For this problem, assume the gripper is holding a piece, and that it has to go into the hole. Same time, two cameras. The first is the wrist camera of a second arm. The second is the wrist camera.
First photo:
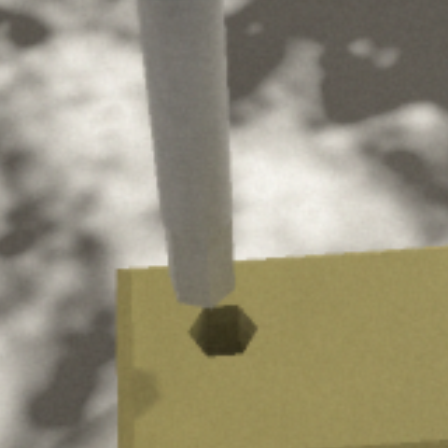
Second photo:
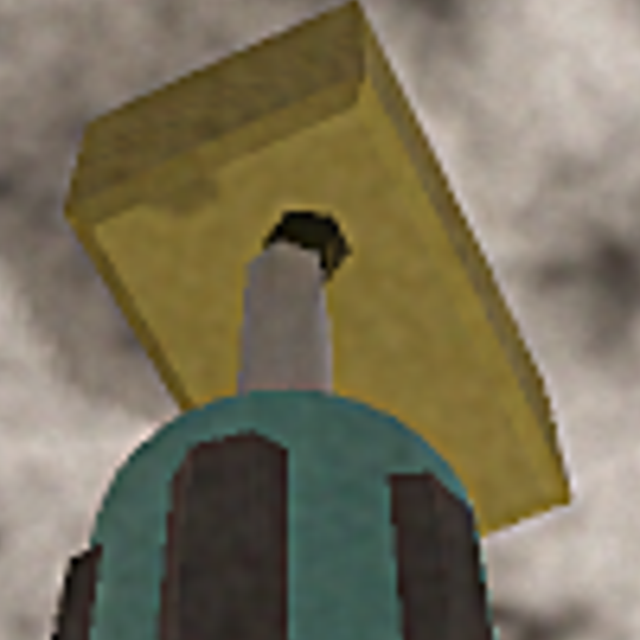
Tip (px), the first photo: (202,285)
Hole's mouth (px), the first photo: (223,330)
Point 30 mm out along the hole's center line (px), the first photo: (208,99)
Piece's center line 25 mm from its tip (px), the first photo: (186,77)
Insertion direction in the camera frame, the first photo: [0.04, 0.64, 0.77]
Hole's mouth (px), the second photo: (306,247)
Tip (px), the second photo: (285,276)
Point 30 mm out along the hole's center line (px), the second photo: (310,420)
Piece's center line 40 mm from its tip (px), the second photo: (285,550)
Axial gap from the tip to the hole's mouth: 8.3 mm
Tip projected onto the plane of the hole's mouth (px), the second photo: (285,235)
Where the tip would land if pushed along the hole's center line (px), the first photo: (206,339)
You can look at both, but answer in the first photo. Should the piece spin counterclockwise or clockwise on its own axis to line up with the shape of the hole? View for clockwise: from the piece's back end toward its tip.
Counterclockwise
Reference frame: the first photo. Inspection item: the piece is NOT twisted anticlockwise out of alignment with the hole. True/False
True
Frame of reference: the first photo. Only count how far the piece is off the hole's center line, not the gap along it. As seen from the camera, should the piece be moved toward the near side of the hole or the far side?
far
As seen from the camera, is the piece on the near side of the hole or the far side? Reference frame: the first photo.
near
